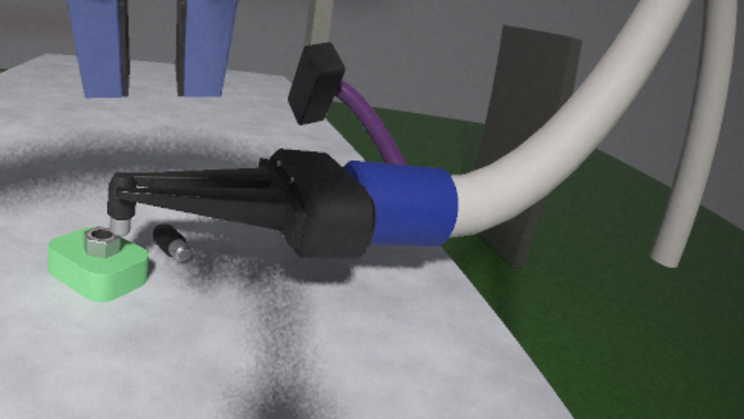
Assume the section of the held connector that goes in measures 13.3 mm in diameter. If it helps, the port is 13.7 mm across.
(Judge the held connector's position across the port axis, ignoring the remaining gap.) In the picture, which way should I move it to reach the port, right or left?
left
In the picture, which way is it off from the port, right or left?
right
